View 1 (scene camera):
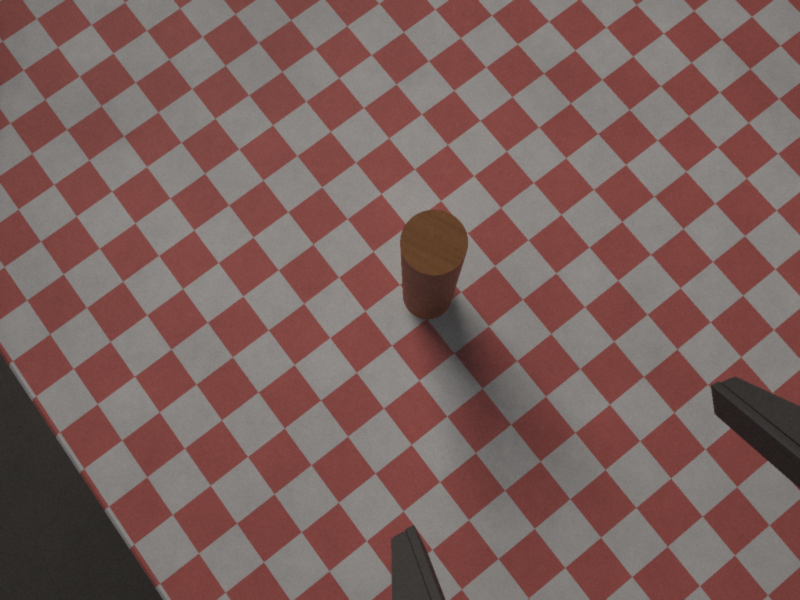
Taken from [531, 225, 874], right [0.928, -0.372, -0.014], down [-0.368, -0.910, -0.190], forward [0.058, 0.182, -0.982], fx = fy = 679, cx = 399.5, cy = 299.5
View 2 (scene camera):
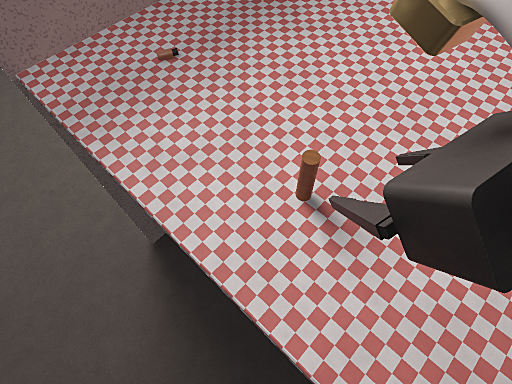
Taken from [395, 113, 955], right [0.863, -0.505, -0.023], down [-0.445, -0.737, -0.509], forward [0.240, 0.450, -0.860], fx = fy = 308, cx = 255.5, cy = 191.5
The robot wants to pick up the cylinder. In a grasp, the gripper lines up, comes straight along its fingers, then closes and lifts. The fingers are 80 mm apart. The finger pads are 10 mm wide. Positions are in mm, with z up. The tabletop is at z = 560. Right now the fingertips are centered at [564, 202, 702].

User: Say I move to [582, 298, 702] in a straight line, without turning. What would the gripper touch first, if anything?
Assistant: Nothing
